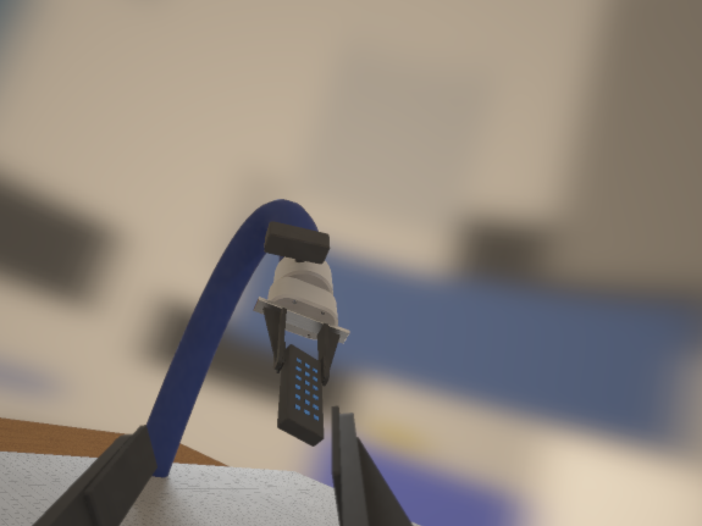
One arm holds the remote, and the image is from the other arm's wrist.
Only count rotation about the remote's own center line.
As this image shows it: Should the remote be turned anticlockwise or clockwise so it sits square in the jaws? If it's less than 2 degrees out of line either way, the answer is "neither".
Anticlockwise
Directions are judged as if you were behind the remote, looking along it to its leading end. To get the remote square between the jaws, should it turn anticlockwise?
No
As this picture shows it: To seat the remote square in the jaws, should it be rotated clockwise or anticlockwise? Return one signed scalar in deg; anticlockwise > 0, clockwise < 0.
14.1
